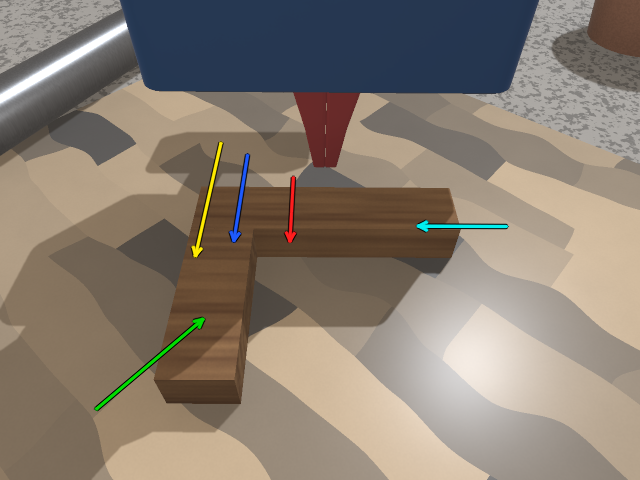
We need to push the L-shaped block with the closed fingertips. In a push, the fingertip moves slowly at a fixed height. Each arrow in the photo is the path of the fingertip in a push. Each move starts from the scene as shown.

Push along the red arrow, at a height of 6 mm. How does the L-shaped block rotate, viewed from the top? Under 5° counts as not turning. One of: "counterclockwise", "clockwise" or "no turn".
no turn

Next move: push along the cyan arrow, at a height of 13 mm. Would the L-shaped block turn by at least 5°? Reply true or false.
false
